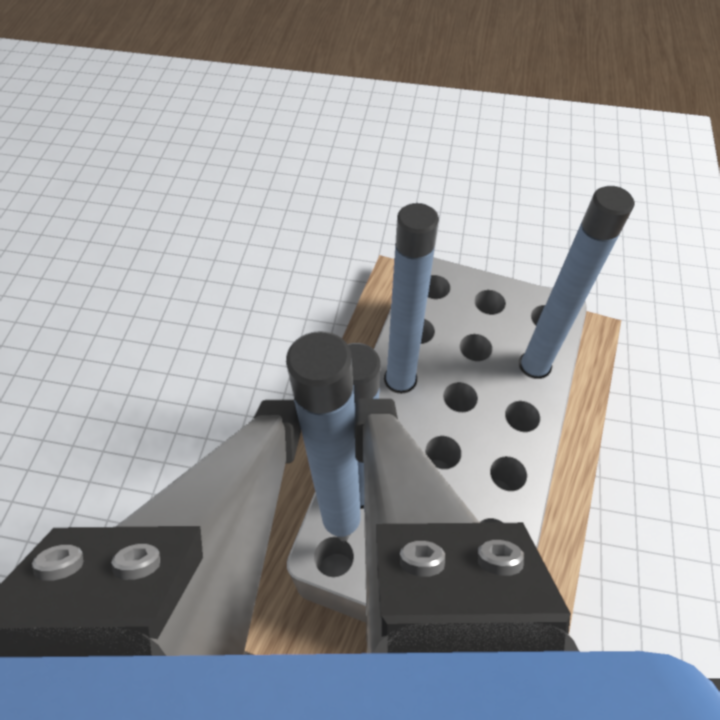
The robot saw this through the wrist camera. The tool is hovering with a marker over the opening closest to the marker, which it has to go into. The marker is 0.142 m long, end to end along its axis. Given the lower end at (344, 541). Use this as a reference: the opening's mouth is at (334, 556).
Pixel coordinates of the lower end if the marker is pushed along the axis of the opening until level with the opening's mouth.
(345, 546)
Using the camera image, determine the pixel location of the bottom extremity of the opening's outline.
(333, 577)
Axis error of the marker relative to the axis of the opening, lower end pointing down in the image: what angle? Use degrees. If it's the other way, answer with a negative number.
+1
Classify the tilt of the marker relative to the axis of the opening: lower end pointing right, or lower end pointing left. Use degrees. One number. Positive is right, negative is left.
+1
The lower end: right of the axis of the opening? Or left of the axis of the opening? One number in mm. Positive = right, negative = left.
+4.7
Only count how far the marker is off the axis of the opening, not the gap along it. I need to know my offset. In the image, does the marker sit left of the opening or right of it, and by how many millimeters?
Right of it, 4.7 mm
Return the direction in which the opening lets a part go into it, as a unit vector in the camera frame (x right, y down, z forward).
[0.01, 0.52, 0.86]
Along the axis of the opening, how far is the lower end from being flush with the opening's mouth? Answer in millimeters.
Hard to tell when looking along the axis: roughly 0 to 21 mm. A look from the side would help.
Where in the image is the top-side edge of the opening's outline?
(334, 536)
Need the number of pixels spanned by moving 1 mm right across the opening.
2.4
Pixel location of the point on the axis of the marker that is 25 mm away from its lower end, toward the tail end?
(342, 522)
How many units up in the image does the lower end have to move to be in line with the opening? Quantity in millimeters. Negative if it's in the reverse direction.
-4.3
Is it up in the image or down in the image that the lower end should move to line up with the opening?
Down
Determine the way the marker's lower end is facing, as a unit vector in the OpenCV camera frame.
[0.02, 0.53, 0.85]
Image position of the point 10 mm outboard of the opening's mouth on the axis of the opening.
(332, 550)
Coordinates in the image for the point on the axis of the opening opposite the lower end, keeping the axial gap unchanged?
(333, 551)
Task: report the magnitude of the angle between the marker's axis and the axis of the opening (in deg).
1
